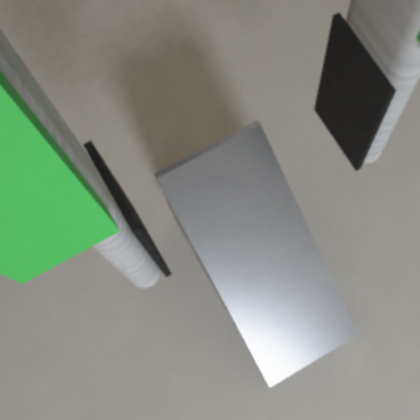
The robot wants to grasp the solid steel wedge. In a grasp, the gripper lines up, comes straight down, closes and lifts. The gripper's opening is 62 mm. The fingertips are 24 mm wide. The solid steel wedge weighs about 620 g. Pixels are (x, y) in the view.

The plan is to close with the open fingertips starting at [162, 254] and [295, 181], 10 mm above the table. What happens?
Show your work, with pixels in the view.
Way in: clear.
The fingers overlap it by 34 mm from their tips.
Width at the pads: 40 mm
Once gripped, the pads press on it head-on.
Weight: about 620 g
Center of mass: [248, 241], 15 mm horizontally from the middle of where it's gripped
The pads can hold that.
Answer: It's held firmly, and lifts cleanly.
